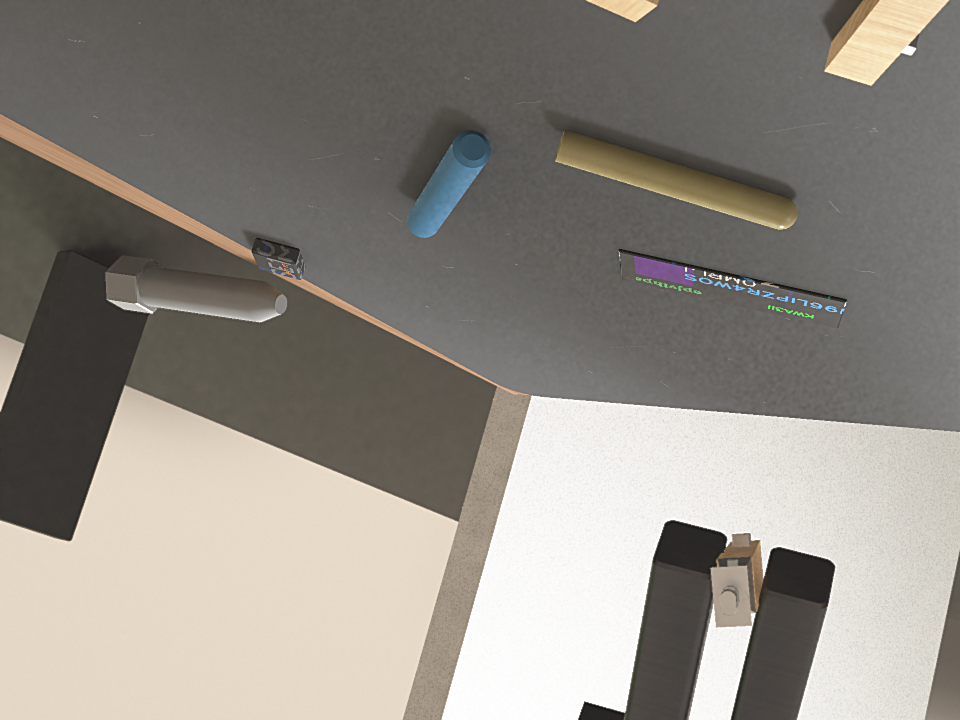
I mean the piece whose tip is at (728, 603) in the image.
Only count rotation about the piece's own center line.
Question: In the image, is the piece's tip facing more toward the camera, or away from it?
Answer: Toward
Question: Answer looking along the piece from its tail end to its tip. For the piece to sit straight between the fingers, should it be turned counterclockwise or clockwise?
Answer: Counterclockwise
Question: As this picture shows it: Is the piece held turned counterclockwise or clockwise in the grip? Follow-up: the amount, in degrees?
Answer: 18° counterclockwise
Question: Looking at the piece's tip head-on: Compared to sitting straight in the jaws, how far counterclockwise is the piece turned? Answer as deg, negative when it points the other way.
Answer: 18
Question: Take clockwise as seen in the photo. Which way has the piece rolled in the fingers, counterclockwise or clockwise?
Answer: Counterclockwise
